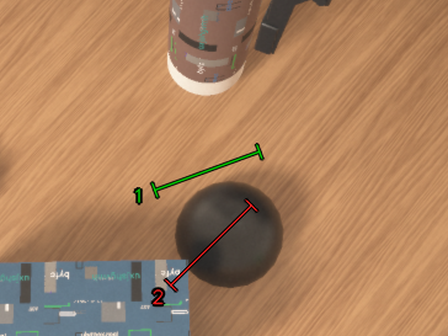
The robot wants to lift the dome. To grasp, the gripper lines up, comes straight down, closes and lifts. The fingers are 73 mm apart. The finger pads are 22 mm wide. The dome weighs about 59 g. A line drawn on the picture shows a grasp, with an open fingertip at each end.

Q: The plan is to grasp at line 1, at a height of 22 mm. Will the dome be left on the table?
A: Yes
